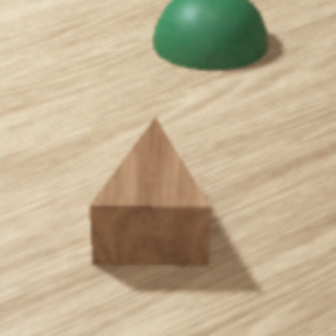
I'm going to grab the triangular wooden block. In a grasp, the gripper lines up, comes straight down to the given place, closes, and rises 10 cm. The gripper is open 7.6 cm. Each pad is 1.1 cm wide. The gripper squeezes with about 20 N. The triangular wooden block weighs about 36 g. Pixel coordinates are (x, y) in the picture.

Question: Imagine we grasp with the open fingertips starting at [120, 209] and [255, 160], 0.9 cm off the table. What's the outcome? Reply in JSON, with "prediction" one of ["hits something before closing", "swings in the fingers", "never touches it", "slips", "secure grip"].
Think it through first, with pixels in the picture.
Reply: Way in: a finger hits the triangular wooden block at [108, 181].
Answer: {"prediction": "hits something before closing"}
